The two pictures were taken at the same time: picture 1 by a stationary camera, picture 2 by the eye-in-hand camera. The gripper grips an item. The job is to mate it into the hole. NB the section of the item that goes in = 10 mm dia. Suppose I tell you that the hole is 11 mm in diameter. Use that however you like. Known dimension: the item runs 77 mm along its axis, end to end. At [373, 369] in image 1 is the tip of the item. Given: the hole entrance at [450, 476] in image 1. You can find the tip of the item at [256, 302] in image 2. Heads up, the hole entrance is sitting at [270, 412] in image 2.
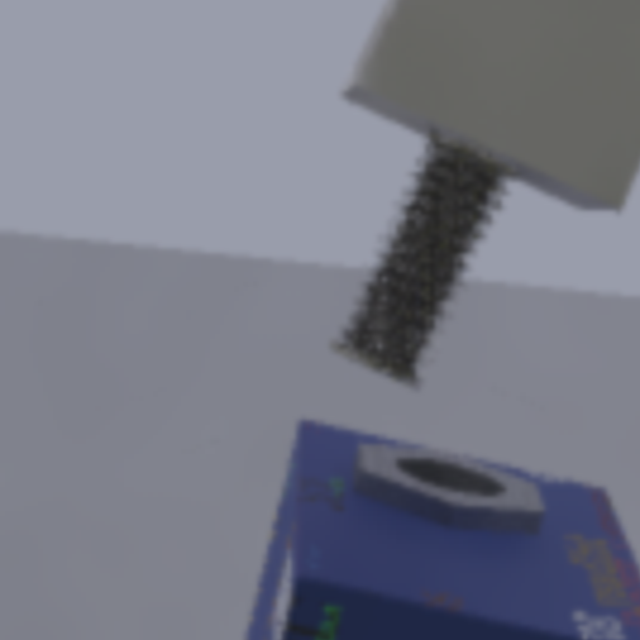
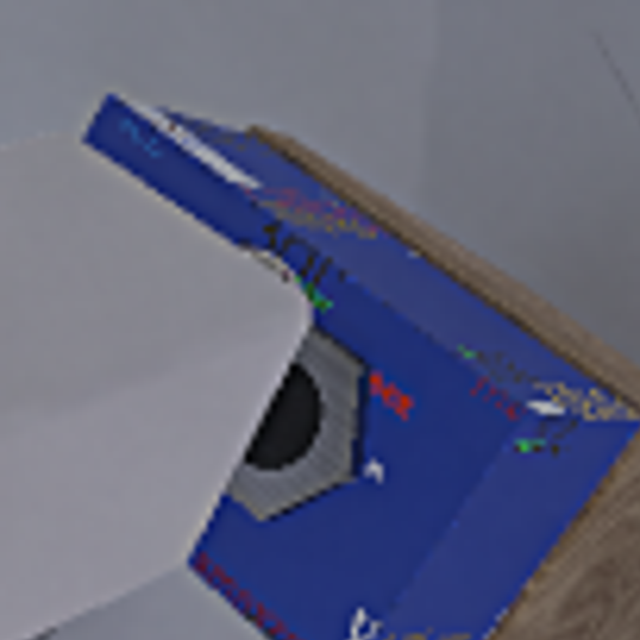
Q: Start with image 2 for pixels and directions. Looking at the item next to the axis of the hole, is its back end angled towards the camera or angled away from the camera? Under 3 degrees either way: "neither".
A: neither
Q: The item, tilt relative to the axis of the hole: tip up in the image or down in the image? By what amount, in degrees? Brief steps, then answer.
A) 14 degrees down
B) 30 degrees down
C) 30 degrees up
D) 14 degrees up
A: Tip at [256, 302]
30 mm back along its center line: [64, 372]
If it were straight, that would be at [55, 272]
The difference has a component of 98.2 px down in the image
At about 13.14 px/mm, that's 98.2 / 13.14 = 7.5 mm
Its back end leans asin(7.5 / 30) = 14° that way, so its tip points up in the image
So: D
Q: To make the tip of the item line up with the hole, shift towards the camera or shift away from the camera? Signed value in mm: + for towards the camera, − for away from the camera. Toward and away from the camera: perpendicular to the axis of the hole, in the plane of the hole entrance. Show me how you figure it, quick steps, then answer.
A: Image 2: tip at [256, 302], hole at [270, 412]
Image 1: tip at [373, 369], hole at [450, 476]
Let g be the gap along the axis, d the offset away from image 2's camera, and s the offset downward in image 2
s ≈ -9.9 mm
In image 2 it looks 1.9 mm out along the axis: 0.5 g + 0.86 d + 0.05 s = 1.9
In image 1 it looks 7.9 mm out along the axis: 0.97 g - 0.19 d + 0.13 s = 7.9
Solving: g = 9.0 mm, d = -2.4 mm
So: -2.4
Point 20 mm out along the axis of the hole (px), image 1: [501, 276]
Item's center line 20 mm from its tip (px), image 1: [462, 176]
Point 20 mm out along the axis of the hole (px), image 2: [152, 405]
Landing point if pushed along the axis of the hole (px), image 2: [305, 309]
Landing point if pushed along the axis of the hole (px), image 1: [350, 460]
